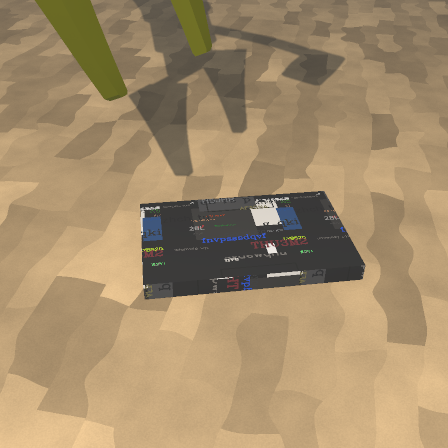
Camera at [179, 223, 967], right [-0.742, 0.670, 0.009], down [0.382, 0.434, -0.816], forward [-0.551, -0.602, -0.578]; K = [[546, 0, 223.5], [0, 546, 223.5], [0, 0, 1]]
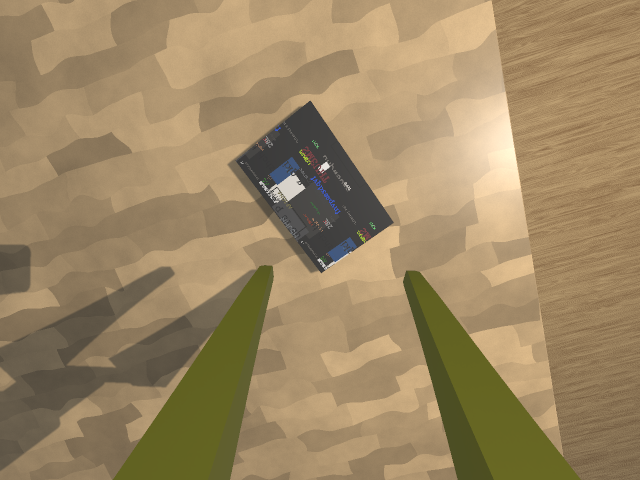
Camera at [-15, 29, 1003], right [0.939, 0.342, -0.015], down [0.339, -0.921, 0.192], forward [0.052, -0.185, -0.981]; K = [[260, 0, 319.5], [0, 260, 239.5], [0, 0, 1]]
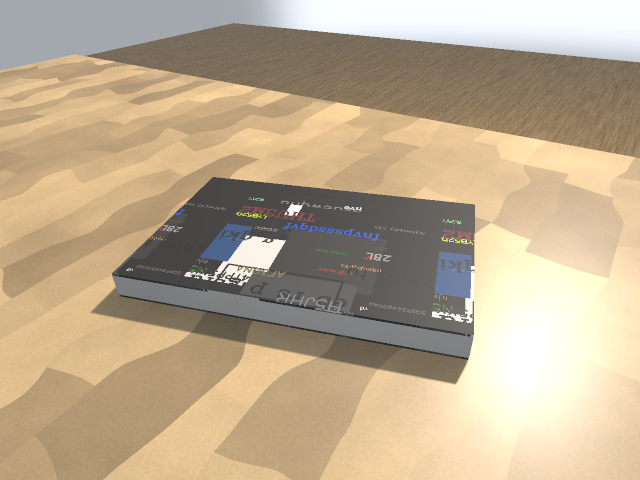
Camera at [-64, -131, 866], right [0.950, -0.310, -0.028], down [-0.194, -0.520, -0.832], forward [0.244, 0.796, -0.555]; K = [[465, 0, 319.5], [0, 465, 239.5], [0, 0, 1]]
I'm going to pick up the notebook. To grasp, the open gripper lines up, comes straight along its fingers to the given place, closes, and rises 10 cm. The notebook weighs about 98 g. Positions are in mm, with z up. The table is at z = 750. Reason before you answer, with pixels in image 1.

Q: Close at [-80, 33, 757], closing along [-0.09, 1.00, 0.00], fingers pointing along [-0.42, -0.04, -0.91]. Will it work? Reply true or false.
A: Open fingertips: [272, 189] and [361, 231]
Their height above the table: 7 mm
Way in: clear.
The fingers overlap it by 7 mm from their tips.
They meet a corner or a slope.
That's too steep for friction to hold.
Answer: false
